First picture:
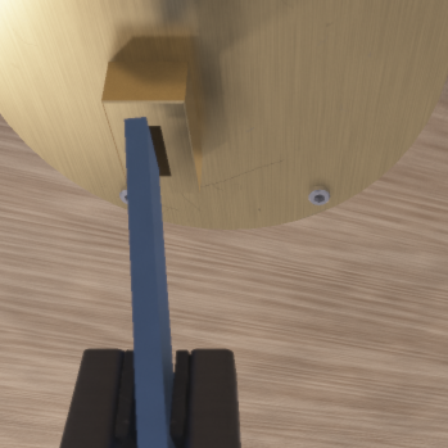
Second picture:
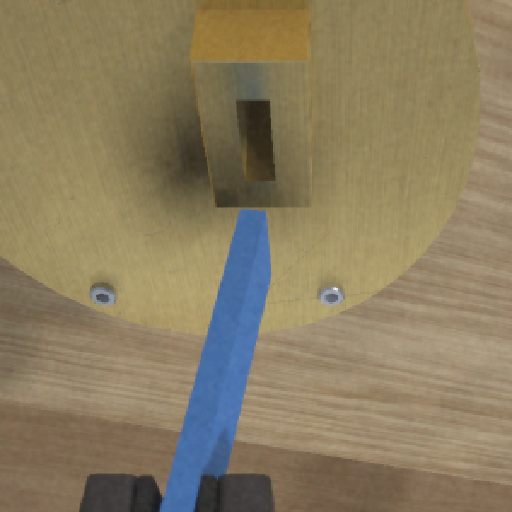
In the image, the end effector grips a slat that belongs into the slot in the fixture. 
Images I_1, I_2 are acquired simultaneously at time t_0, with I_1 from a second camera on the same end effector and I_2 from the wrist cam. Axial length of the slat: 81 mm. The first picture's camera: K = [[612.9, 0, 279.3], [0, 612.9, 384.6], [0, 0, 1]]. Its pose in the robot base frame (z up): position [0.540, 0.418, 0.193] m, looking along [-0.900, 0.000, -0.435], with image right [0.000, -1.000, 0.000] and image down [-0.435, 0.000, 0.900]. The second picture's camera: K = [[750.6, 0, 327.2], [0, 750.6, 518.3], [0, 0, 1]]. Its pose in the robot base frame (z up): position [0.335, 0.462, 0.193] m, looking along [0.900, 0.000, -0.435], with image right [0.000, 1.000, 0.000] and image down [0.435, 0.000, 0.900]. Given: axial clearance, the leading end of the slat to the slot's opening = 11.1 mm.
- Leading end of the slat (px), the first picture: x=142, y=145
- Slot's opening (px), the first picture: x=154, y=152
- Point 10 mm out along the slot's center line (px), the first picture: x=151, y=182
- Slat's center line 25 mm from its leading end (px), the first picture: x=147, y=232
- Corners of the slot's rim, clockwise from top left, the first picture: x=136, y=125, x=160, y=125, x=171, y=176, x=149, y=176
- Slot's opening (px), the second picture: x=256, y=142
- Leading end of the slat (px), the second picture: x=256, y=241
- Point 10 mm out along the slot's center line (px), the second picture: x=254, y=181
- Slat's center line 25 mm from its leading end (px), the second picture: x=231, y=347
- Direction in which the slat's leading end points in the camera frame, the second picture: [0.14, -0.89, 0.43]
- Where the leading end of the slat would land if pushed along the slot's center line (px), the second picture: x=259, y=199
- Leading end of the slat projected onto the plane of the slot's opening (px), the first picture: x=147, y=110
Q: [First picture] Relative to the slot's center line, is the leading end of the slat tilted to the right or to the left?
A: Left
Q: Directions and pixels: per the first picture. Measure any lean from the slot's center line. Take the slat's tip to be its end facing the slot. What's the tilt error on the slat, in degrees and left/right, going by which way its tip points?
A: 8° left
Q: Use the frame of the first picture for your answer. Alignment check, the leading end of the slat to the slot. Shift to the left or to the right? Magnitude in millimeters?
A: 3.0 mm right
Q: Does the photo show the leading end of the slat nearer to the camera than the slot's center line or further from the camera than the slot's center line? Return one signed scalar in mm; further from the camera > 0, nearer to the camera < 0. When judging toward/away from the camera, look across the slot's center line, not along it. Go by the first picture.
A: -12.2
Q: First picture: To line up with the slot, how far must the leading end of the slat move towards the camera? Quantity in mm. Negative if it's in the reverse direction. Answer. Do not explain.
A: -12.2
